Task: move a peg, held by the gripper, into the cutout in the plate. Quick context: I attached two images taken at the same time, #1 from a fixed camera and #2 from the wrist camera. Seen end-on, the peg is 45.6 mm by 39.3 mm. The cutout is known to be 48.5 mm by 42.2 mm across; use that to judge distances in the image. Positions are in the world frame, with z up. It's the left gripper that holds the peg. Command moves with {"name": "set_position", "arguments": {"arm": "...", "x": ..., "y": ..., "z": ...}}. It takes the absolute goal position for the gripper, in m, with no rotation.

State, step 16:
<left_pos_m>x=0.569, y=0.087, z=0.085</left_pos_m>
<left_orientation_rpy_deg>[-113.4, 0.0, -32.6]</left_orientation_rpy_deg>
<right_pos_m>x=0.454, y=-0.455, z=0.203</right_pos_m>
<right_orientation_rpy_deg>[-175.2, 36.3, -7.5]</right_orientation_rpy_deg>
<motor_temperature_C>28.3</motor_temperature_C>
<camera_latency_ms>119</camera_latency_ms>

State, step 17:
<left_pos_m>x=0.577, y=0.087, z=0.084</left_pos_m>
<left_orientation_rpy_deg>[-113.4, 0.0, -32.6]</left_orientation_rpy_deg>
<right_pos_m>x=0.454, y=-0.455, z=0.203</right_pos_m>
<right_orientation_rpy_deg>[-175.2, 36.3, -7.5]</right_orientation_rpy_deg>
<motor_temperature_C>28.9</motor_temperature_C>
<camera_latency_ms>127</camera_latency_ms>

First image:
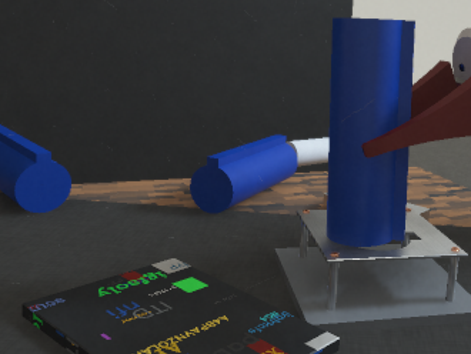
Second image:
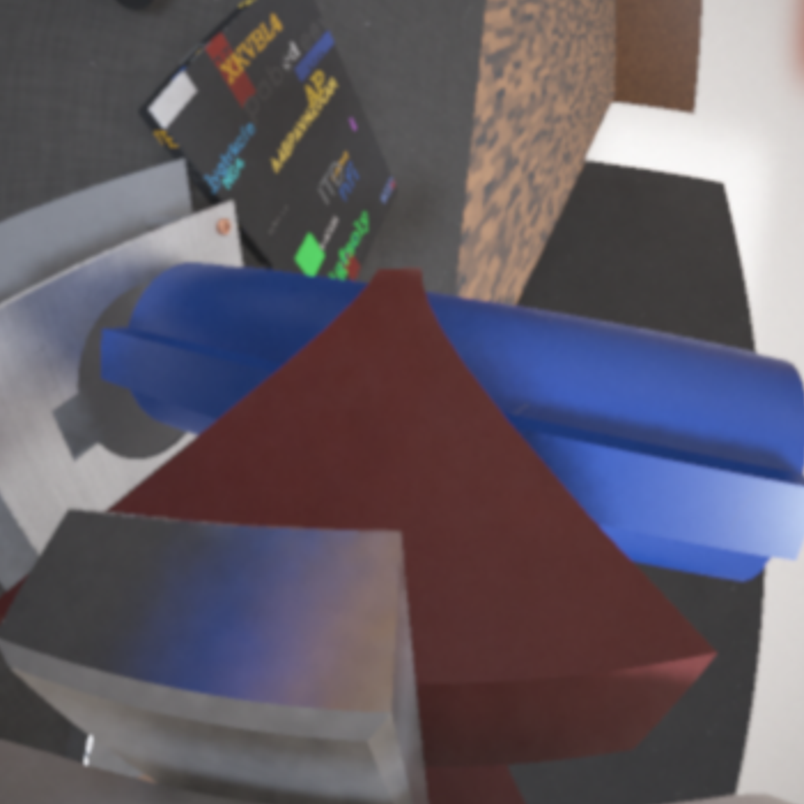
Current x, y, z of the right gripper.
x=0.454, y=-0.455, z=0.203

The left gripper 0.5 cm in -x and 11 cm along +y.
{"name": "set_position", "arguments": {"arm": "left", "x": 0.572, "y": 0.197, "z": 0.084}}
